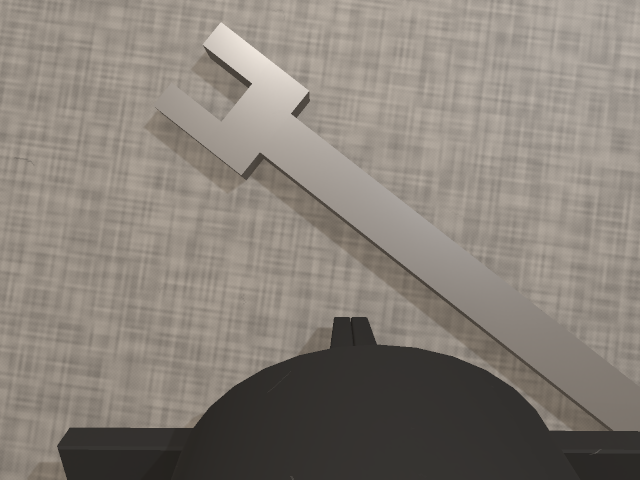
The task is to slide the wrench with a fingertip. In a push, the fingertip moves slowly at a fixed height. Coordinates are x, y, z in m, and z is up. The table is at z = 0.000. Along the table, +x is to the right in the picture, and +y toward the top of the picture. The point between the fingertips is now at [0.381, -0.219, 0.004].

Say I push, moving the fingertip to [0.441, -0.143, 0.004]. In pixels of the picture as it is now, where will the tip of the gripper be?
[524, 119]

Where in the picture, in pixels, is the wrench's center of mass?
[395, 230]

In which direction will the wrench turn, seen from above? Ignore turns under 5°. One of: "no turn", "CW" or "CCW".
CCW
